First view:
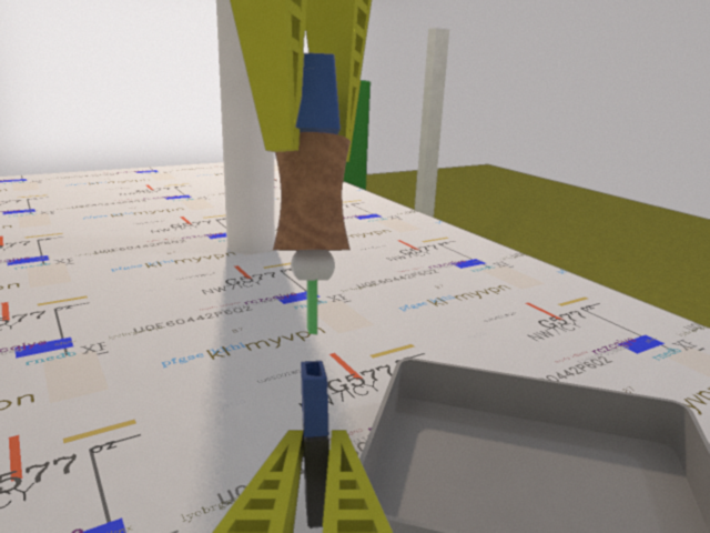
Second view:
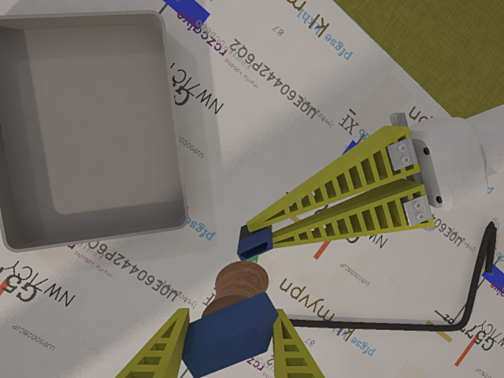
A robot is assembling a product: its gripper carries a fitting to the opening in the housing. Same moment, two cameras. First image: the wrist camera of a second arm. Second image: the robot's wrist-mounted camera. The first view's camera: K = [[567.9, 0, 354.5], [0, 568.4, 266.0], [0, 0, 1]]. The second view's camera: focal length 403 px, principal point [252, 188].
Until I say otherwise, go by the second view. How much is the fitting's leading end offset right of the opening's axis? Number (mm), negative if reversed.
-4.1
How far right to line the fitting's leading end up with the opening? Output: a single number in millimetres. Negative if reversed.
4.1
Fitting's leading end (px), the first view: [311, 331]
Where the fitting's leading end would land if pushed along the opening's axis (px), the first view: [312, 365]
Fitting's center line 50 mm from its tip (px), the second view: [235, 307]
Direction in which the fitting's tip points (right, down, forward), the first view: [0.00, 1.00, 0.01]
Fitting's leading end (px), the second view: [247, 261]
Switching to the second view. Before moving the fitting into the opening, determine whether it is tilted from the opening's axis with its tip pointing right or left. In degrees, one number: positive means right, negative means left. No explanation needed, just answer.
4.0
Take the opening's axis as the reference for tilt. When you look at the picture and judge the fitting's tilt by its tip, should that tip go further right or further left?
The tip should go further left.
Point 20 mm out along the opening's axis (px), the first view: [311, 305]
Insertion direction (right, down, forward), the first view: [0.02, 1.00, 0.08]
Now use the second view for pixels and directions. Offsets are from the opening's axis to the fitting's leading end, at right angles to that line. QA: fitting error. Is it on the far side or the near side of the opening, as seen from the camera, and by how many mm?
Far side, 2.3 mm
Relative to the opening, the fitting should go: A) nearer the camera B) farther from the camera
A
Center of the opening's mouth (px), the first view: [313, 368]
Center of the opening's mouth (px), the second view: [254, 250]
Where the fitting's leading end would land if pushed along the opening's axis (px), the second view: [247, 253]
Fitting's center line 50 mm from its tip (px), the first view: [311, 175]
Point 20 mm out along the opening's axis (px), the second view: [254, 265]
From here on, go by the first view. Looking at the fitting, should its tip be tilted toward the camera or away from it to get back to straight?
away
